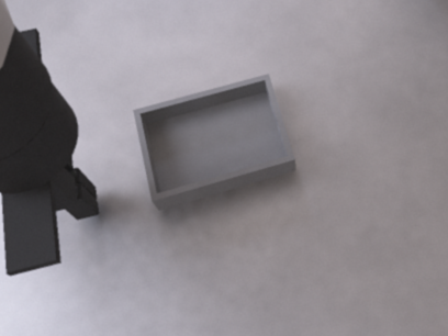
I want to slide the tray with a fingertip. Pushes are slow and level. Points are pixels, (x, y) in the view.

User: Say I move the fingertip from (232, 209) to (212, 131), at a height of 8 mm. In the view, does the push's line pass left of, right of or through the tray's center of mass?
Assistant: Through it

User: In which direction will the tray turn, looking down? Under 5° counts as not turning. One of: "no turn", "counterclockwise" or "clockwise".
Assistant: no turn
